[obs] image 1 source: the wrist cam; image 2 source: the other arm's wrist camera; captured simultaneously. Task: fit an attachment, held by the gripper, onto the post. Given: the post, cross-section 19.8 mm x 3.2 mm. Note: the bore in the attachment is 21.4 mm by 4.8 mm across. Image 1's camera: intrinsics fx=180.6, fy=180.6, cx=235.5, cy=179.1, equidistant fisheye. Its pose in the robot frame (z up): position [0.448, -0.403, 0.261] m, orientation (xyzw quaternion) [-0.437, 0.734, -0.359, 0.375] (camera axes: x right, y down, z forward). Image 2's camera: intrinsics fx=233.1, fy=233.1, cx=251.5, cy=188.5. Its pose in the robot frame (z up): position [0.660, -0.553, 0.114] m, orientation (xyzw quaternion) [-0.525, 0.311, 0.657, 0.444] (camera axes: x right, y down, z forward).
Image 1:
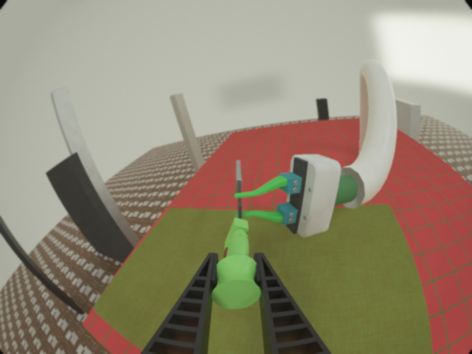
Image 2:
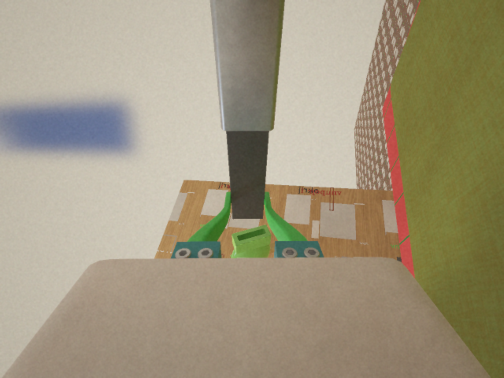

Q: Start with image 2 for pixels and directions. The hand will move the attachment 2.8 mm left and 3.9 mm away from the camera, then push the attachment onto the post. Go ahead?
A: Not yet. That move goes the wrong way. Turn the attachment 18.3 degrees counterclockwise, as seen from its rear end. Shift the attachment 2.8 mm left and 3.9 mm towards the camera. Then guide it straight on.
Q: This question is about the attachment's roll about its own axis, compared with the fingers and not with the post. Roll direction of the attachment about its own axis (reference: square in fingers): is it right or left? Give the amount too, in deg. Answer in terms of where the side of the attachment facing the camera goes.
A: 18.3 degrees right
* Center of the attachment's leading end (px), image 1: (235, 232)
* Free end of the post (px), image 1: (240, 214)
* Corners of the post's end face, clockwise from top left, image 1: (238, 205), (241, 205), (241, 223), (238, 223)
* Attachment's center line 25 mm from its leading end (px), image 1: (235, 252)
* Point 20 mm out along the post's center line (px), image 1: (240, 226)
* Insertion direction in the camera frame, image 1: [0.00, -0.33, 0.94]
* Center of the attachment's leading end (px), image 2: (251, 234)
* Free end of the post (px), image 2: (247, 217)
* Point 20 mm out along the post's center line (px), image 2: (247, 235)
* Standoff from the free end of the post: 24.3 mm
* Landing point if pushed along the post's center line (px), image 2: (252, 213)
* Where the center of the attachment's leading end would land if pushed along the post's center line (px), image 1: (235, 217)
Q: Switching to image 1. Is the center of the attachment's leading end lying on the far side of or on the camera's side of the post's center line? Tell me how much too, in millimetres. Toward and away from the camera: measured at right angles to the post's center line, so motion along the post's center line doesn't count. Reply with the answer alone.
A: 2.8 mm to the far side
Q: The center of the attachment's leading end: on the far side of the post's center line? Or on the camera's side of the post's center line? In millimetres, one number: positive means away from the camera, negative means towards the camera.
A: 2.8
